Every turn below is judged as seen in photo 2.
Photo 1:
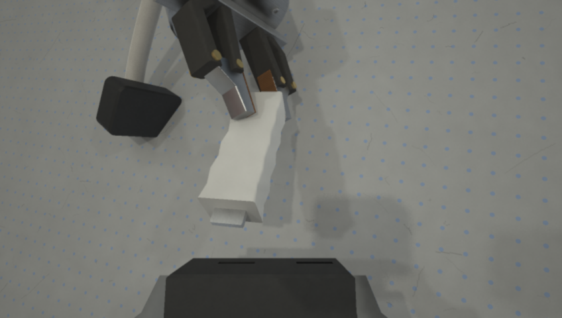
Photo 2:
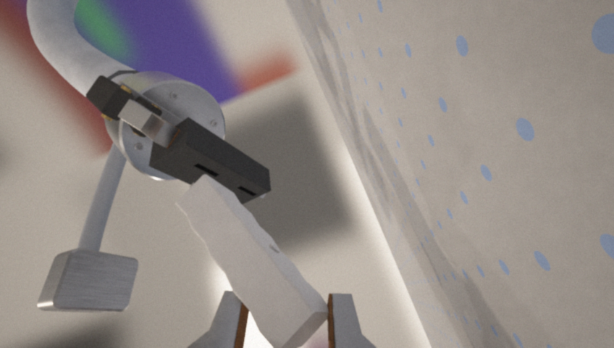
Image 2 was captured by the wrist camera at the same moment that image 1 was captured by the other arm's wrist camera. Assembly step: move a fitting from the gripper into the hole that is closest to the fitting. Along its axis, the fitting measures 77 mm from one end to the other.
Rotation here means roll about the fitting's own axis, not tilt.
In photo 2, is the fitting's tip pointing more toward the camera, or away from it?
Away
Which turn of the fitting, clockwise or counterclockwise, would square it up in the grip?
Clockwise
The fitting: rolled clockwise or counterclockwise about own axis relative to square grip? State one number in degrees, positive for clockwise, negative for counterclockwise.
-26
